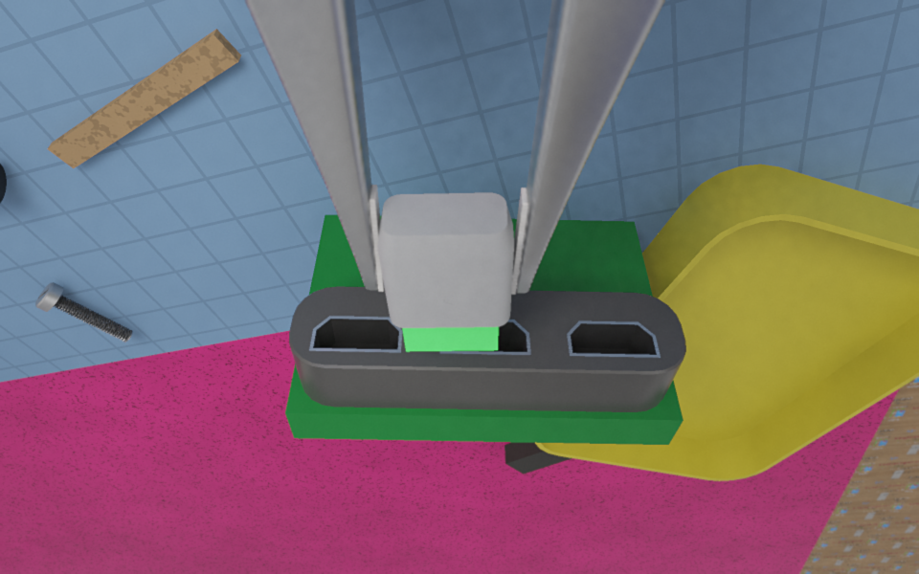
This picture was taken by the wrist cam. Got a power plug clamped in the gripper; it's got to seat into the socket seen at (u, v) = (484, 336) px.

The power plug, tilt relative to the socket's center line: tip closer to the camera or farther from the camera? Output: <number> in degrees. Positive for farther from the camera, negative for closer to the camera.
1
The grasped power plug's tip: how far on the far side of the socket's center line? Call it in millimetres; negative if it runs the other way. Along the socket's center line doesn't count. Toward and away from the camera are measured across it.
-9
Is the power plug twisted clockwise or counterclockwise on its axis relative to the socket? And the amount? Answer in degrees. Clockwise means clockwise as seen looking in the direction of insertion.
0°
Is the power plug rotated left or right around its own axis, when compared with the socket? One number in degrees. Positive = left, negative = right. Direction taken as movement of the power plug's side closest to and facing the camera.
0
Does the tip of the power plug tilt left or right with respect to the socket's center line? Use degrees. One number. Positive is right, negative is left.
3
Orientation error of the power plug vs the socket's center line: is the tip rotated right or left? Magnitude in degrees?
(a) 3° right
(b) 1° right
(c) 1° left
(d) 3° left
a
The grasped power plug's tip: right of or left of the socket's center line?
Left
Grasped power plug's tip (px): [452, 335]
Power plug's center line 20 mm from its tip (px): [448, 282]
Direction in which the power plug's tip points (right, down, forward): [0.03, 0.64, 0.77]
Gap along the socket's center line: 12 mm
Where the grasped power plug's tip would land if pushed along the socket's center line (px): [451, 361]
